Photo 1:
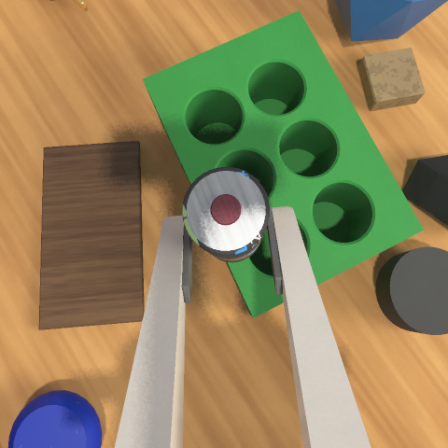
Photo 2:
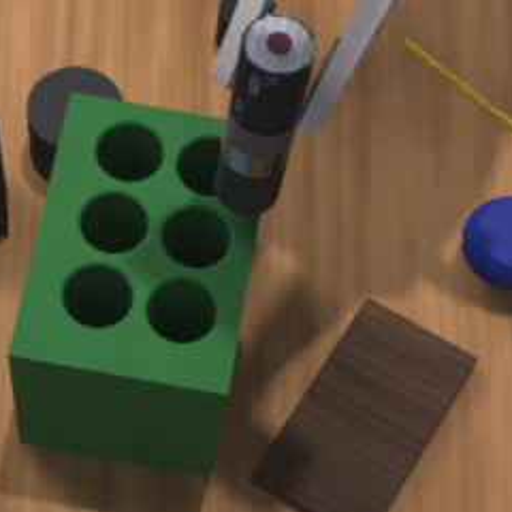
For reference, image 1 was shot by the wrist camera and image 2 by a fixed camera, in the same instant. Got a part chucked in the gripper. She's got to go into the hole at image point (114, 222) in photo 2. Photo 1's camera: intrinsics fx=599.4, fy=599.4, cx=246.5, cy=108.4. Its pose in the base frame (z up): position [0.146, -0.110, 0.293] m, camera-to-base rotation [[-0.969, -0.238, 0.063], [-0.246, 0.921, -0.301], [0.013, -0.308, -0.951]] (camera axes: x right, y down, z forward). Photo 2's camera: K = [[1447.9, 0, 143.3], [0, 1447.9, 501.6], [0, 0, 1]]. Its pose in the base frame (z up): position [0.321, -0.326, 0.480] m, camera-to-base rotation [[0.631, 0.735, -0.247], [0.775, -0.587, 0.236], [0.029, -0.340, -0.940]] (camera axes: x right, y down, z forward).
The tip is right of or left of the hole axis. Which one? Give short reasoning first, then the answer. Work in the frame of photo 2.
Tip at [246, 188], hole at [114, 222]
Gap along the axis ≈ 7.1 mm
Pushed straight in, it lands at [244, 200]
Its miss has a component of 127.5 px right
Scale that way ≈ 3.1 px/mm
Offset = 127.5 / 3.1 = 41.1 mm
Answer: right
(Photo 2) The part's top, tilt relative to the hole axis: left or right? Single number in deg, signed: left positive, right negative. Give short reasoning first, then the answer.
Tip at [246, 188]
50 mm back along its center line: [268, 90]
If it were straight, that would be at [263, 93]
The difference has a component of 5.0 px right
At about 3.48 px/mm, that's 5.0 / 3.48 = 1.4 mm
Its top leans asin(1.4 / 50) = 2° that way, so its tip points left
Answer: -2
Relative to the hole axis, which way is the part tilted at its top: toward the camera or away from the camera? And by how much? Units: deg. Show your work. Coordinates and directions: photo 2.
Tip at [246, 188]
50 mm back along its center line: [268, 90]
If it were straight, that would be at [263, 93]
The difference has a component of 3.9 px away from the camera
At about 2.92 px/mm, that's 3.9 / 2.92 = 1.3 mm
Its top leans asin(1.3 / 50) = 1° that way, so its tip points toward the camera
Answer: away, 1°
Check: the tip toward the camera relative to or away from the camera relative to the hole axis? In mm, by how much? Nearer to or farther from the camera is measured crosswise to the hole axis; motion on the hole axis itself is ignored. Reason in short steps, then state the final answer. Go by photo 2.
Photo 2: tip at [246, 188], hole at [114, 222]
Photo 1: tip at [232, 231], hole at [308, 147]
Let g be the gap along the axis, d the offset away from photo 2's camera, and s the offset to the right in photo 2
s ≈ 41.2 mm
In photo 2 it looks 11.6 mm out along the axis: 0.51 g + 0.86 d - 0.07 s = 11.6
In photo 1 it looks -37.9 mm out along the axis: 0.27 g - 0.53 d - 0.8 s = -37.9
Solving: g = 6.8 mm, d = 12.8 mm
Answer: away, 12.8 mm
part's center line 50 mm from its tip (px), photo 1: [228, 218]
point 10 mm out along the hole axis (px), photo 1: [311, 140]
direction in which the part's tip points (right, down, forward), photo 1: [0.00, 0.27, 0.96]
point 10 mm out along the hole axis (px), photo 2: [114, 205]
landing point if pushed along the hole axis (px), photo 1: [232, 233]
